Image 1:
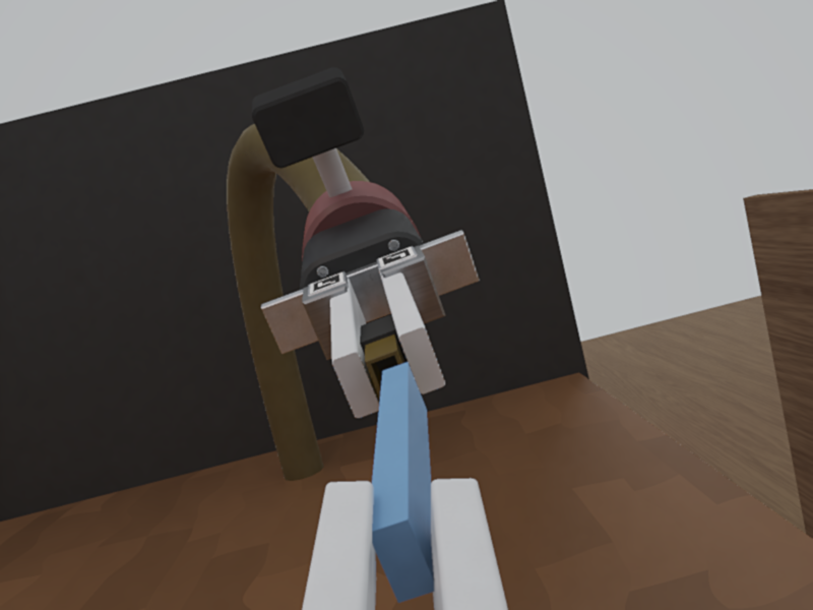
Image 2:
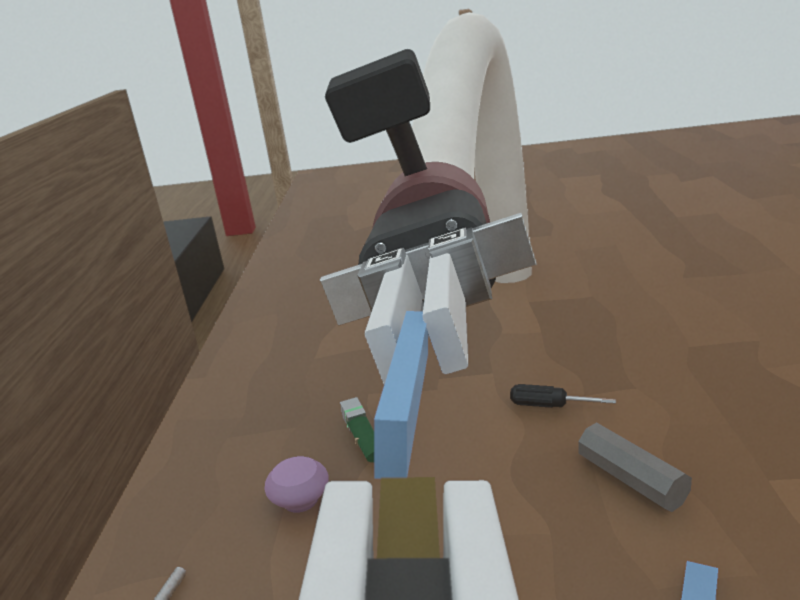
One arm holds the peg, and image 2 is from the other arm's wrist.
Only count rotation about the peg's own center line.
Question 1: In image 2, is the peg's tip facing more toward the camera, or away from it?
toward
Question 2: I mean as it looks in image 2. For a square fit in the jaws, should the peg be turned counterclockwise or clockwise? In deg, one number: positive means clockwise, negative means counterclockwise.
-20
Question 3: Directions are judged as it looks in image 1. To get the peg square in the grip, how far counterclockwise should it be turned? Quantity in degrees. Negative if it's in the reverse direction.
-20
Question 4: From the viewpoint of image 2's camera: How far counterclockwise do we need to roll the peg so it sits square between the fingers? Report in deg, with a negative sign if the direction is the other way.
20
